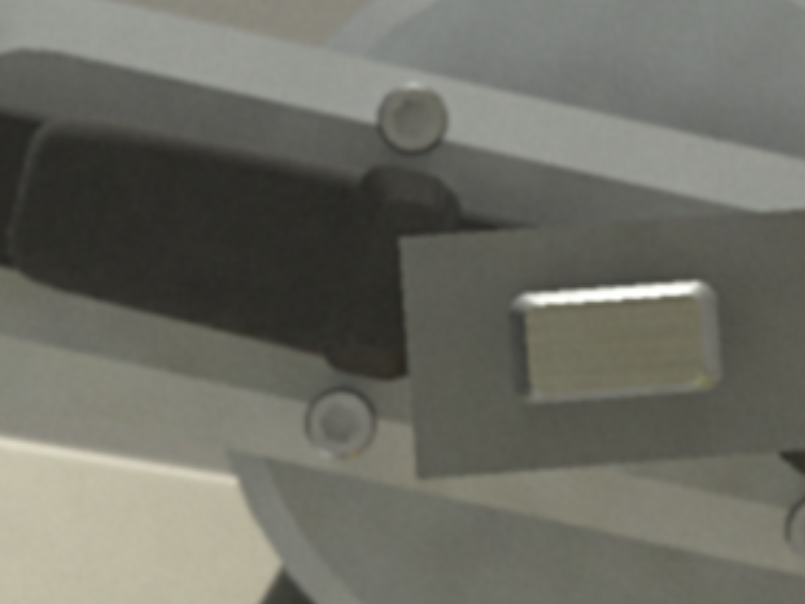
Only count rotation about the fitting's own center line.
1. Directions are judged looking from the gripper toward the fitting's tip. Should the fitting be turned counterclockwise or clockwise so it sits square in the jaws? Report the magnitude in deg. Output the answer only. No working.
counterclockwise, 17 deg
